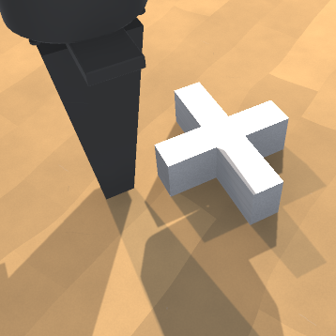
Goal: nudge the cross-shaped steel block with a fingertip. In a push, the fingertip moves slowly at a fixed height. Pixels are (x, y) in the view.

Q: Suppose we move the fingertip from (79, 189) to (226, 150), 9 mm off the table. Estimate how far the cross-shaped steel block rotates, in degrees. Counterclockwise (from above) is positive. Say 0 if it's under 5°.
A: 0

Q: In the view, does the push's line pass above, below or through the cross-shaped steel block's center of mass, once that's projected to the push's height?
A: Through it

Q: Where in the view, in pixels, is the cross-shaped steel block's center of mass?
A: (222, 147)

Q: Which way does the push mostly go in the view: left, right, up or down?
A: right
